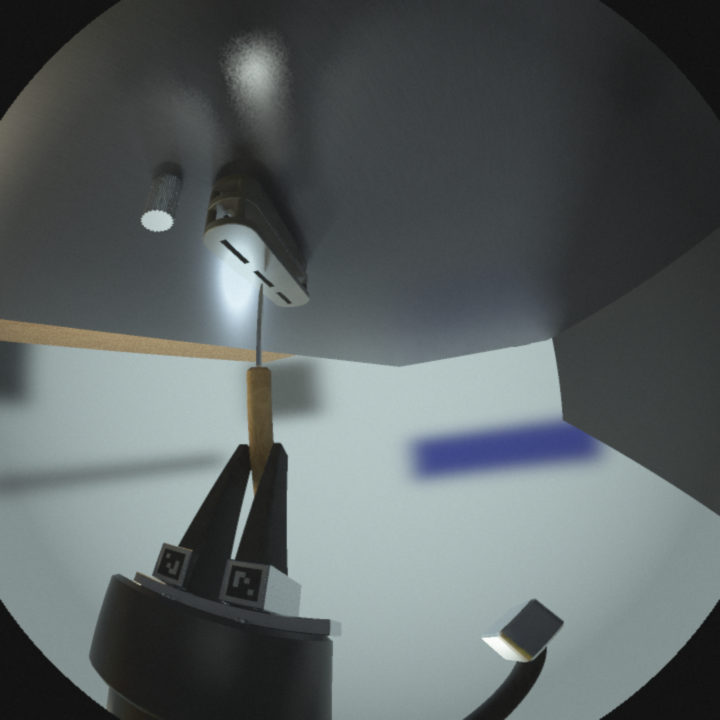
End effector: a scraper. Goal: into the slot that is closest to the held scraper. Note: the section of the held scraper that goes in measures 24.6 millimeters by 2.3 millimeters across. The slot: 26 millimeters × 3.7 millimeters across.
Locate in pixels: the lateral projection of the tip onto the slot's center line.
(264, 291)

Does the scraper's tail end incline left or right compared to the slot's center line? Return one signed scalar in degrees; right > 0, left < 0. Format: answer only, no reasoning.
-5

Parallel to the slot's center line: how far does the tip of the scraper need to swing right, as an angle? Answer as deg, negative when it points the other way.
-5

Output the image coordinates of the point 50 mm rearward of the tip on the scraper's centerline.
(259, 374)

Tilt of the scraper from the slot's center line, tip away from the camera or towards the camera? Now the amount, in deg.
Away, 1°

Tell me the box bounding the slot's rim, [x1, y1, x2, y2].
[252, 270, 275, 287]

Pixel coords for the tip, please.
(262, 290)

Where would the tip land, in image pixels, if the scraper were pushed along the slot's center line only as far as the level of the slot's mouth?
(262, 277)

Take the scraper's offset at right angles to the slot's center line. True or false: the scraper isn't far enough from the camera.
True

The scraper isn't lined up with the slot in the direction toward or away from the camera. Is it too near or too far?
Too near

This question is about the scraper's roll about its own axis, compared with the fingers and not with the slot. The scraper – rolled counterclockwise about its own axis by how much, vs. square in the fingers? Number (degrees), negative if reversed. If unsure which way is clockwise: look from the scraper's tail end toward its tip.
-24

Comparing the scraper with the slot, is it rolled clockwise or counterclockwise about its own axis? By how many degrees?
Clockwise, 24°

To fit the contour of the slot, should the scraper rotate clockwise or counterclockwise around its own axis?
Counterclockwise

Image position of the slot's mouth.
(264, 279)

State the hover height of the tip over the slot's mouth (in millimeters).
8.3 mm

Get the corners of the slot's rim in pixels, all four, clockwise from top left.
(252, 271), (258, 270), (275, 286), (269, 287)

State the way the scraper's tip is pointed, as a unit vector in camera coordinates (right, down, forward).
[-0.06, -0.98, 0.16]
